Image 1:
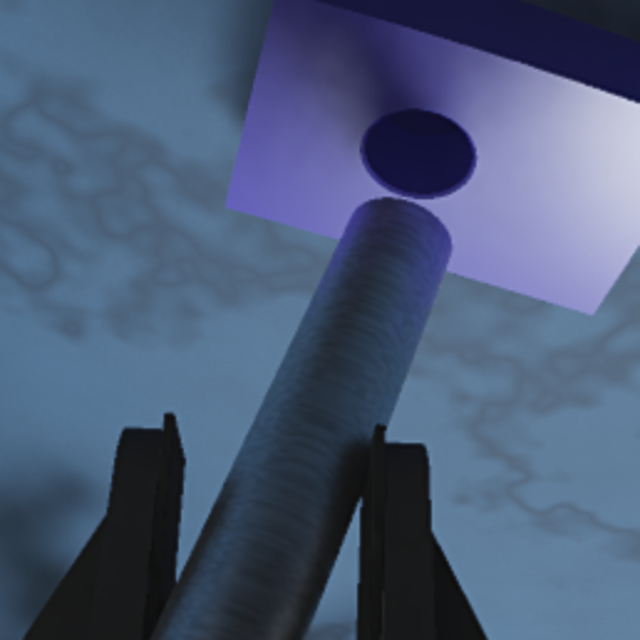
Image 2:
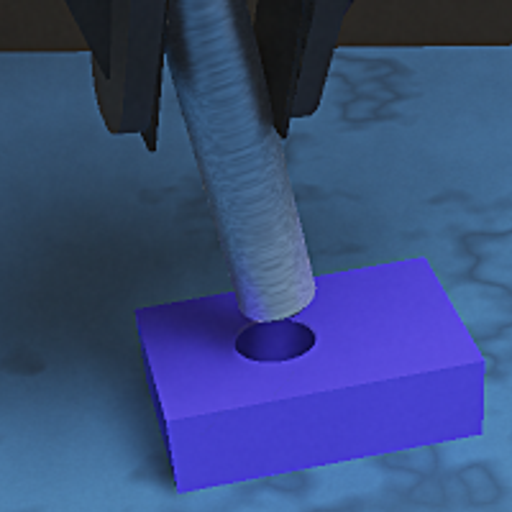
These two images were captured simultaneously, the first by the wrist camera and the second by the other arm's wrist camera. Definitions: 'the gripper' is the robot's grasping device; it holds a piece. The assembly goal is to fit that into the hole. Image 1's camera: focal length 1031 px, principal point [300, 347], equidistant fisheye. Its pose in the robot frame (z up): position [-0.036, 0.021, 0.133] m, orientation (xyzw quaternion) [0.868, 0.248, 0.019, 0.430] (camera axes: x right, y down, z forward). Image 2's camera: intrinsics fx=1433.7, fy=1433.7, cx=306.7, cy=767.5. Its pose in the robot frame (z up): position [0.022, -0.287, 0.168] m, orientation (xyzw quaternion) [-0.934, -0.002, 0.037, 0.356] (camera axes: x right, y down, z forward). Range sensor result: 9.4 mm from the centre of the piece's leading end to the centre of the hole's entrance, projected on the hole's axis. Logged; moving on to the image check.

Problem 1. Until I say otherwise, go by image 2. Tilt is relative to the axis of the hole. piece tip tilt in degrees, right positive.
9
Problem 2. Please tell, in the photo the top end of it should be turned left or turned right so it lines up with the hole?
right
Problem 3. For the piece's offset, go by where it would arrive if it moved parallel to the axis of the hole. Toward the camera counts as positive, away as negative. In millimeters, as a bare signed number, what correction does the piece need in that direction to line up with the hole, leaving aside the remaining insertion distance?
-4.7
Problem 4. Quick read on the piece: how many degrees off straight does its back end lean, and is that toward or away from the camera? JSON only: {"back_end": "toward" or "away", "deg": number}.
{"back_end": "toward", "deg": 4}
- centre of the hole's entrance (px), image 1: [418, 155]
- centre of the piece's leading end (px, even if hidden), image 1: [404, 229]
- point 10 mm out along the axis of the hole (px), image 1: [410, 205]
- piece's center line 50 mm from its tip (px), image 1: [263, 559]
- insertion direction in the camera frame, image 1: [0.18, -0.76, 0.63]
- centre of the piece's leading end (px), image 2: [279, 304]
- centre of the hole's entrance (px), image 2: [275, 338]
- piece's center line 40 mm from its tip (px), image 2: [220, 83]
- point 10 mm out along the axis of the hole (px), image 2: [270, 288]
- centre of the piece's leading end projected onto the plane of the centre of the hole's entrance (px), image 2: [283, 352]
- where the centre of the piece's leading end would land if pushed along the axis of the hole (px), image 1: [411, 182]
